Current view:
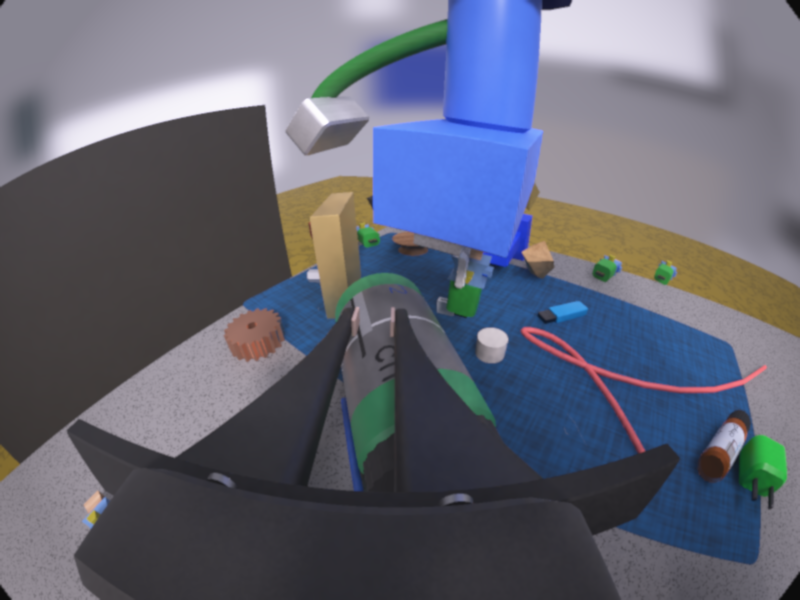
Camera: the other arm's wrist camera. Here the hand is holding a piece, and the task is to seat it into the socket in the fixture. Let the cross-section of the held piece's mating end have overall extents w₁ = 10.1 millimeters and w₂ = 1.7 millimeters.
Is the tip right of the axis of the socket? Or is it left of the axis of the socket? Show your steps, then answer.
Tip at [460, 315], socket at [446, 300]
Gap along the axis ≈ 3.2 mm
Pushed straight in, it lands at [459, 319]
Its miss has a component of 14.8 px right
Scale that way ≈ 1.29 px/mm
Offset = 14.8 / 1.29 = 11.5 mm
Answer: Right

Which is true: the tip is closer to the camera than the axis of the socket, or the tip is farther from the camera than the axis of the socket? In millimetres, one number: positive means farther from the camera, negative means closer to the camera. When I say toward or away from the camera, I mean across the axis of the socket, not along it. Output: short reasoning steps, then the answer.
Tip at [460, 315], socket at [446, 300]
Gap along the axis ≈ 3.2 mm
Pushed straight in, it lands at [459, 319]
Its miss has a component of 17.7 px closer to the camera
Scale that way ≈ 0.73 px/mm
Offset = 17.7 / 0.73 = 24.2 mm
Answer: -24.2

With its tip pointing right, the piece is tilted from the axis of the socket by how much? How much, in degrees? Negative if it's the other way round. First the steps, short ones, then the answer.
Tip at [460, 315]
50 mm back along its center line: [471, 256]
If it were straight, that would be at [465, 252]
The difference has a component of 6.1 px right
At about 1.55 px/mm, that's 6.1 / 1.55 = 3.9 mm
Its upper end leans asin(3.9 / 50) = 4° that way, so its tip points left
Answer: -4
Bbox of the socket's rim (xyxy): [440, 298, 453, 302]
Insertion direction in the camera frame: [0.04, 0.85, 0.52]
